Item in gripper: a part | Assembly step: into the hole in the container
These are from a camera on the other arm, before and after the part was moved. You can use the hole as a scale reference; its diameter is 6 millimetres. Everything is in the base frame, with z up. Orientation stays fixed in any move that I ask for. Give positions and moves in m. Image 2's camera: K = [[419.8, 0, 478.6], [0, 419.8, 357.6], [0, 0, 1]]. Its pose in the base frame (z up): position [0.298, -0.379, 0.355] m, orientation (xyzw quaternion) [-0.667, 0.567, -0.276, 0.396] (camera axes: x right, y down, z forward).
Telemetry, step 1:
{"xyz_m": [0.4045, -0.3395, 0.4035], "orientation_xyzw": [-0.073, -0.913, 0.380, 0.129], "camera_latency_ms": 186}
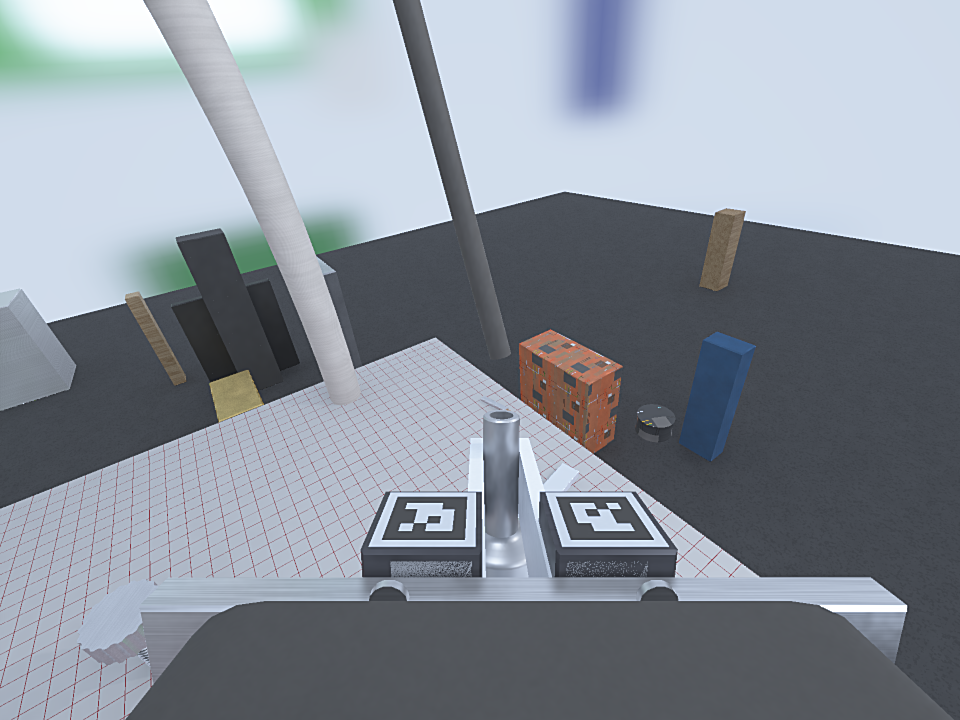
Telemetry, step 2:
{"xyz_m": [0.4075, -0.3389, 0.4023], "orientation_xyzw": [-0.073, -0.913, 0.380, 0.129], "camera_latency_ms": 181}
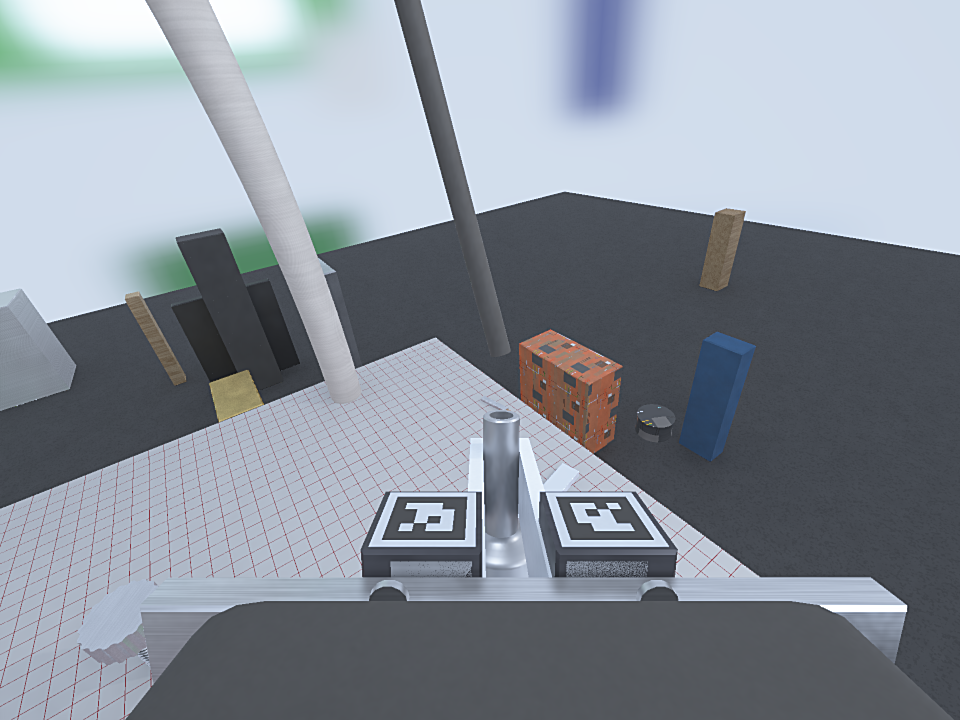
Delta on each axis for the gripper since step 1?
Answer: [0.0030, 0.0006, -0.0012]

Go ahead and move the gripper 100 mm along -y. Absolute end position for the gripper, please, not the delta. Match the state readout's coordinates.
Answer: [0.4075, -0.4389, 0.4023]
